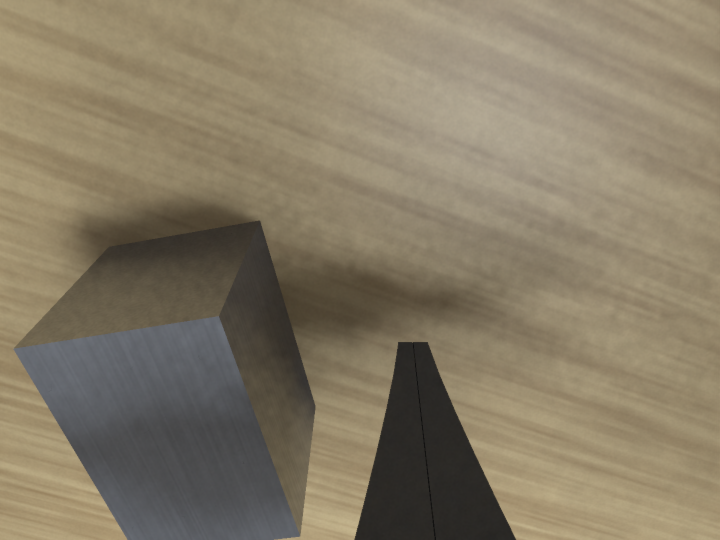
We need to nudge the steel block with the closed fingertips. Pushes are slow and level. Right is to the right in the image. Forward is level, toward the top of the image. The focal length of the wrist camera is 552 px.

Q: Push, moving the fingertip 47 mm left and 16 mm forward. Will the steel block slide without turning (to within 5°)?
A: No.
